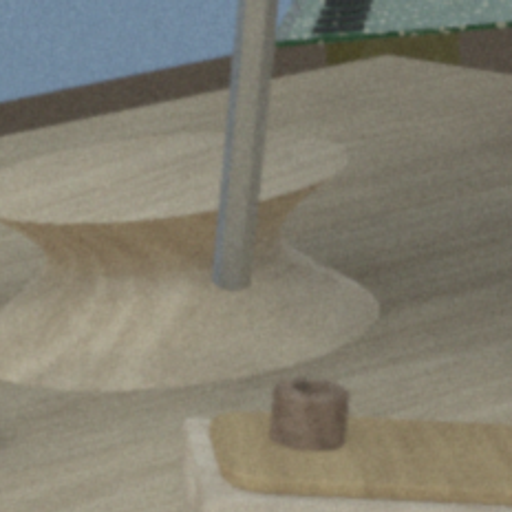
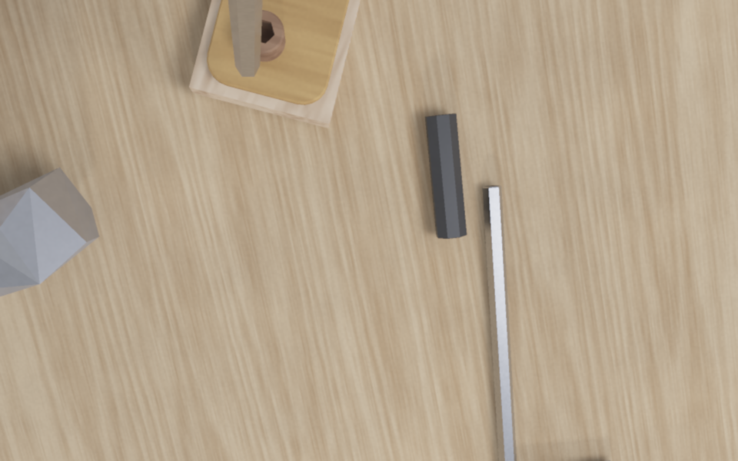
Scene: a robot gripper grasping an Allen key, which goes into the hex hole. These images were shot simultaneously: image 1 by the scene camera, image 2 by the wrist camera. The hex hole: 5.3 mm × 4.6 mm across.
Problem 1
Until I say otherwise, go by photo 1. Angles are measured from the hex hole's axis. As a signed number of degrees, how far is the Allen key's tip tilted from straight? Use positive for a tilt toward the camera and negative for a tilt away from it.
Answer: -5°

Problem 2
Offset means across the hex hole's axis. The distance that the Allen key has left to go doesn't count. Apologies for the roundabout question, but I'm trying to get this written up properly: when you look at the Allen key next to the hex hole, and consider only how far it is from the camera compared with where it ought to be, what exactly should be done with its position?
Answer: Move it farther from the camera

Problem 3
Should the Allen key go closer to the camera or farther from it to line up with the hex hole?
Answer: Farther

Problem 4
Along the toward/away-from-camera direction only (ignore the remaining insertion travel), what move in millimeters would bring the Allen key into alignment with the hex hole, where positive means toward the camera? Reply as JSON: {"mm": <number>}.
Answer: {"mm": -2.2}

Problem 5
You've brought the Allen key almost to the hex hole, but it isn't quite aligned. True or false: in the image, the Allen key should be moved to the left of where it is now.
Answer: False

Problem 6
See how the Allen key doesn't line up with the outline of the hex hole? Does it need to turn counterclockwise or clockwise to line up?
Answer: clockwise

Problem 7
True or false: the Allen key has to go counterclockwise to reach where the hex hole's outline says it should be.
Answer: False.
